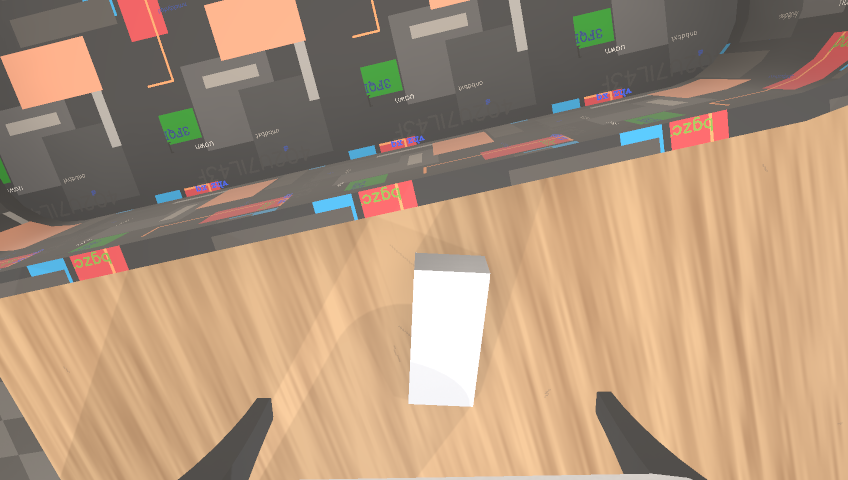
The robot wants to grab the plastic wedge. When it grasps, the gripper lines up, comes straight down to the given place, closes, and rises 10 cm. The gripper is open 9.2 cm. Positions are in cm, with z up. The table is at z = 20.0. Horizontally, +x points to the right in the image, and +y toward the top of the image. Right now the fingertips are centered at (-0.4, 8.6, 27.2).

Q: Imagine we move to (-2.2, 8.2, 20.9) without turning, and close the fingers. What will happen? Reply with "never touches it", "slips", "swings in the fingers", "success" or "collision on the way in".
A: success

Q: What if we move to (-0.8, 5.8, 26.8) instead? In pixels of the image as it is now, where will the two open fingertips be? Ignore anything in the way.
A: (268, 479) and (569, 473)

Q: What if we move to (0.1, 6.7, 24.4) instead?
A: (314, 408) and (583, 403)

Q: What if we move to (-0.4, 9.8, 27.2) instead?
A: (269, 372) and (599, 365)

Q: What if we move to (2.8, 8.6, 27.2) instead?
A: (384, 407) and (708, 401)

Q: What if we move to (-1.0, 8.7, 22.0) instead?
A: (294, 325) and (539, 321)

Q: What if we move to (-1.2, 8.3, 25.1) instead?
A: (265, 377) and (549, 371)

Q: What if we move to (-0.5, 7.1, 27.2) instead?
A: (272, 453) and (587, 447)
